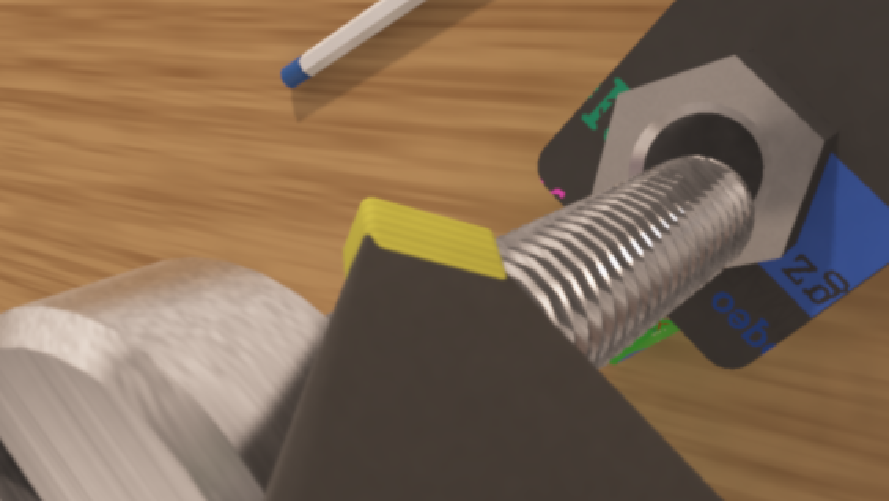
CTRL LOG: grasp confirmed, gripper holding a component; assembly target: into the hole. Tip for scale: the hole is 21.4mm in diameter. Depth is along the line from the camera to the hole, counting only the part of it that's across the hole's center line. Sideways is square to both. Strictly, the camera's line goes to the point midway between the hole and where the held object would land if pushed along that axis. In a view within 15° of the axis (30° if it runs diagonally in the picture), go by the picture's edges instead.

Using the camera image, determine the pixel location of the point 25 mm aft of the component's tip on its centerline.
(634, 250)

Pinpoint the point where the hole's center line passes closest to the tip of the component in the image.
(652, 197)

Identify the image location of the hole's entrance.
(697, 173)

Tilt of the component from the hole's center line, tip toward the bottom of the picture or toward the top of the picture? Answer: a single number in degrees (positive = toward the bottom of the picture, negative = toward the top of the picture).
0.0

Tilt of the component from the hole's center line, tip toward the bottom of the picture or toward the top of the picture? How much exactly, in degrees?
0.0°

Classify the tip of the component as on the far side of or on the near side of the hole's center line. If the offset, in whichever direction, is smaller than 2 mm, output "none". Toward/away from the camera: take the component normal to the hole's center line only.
Near side

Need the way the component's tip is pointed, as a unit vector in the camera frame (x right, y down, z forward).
[0.63, -0.32, 0.71]

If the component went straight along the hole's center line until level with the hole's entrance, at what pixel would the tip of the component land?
(733, 189)

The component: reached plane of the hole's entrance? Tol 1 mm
No

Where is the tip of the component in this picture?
(691, 215)

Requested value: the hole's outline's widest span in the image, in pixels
122

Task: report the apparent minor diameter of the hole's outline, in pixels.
116
